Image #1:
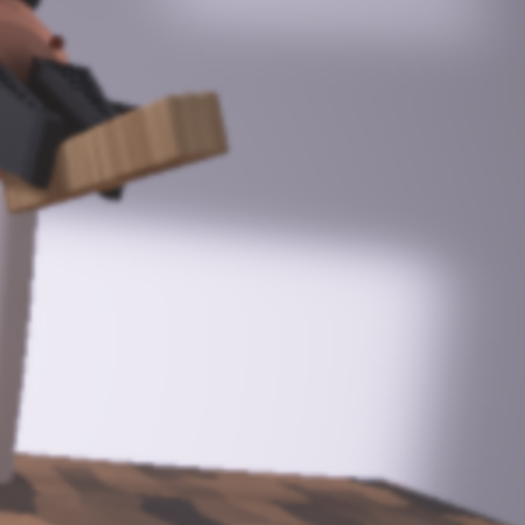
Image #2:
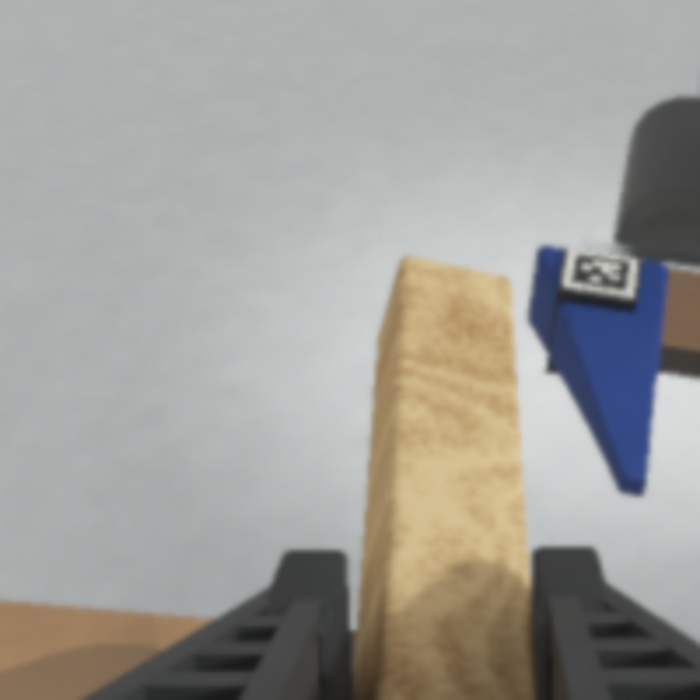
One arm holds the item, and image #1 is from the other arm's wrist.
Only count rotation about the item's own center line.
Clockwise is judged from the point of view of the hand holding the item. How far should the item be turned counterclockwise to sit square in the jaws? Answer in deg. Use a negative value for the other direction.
+16.3

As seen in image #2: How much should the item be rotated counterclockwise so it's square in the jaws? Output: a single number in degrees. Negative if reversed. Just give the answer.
+16.3

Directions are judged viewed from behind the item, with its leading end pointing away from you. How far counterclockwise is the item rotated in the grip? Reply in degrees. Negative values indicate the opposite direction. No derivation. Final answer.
-16.3
